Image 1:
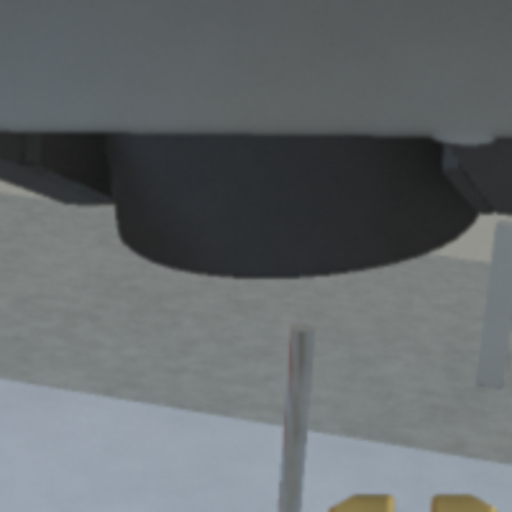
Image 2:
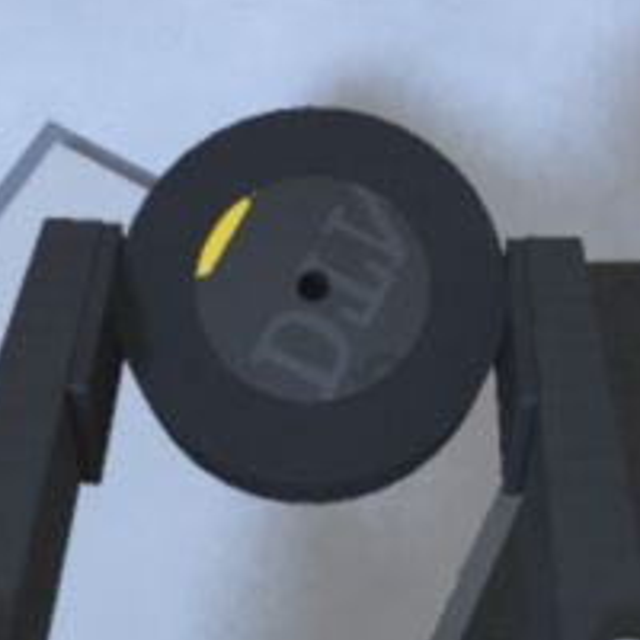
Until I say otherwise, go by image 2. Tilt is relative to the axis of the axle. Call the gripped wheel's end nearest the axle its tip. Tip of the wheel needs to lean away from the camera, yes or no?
No
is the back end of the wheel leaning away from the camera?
no
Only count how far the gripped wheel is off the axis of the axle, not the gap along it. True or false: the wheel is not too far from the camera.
True
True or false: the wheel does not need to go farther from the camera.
False
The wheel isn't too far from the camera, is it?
No, it isn't.
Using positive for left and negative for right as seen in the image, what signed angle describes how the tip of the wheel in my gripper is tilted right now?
-5°
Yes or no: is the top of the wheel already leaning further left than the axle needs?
yes
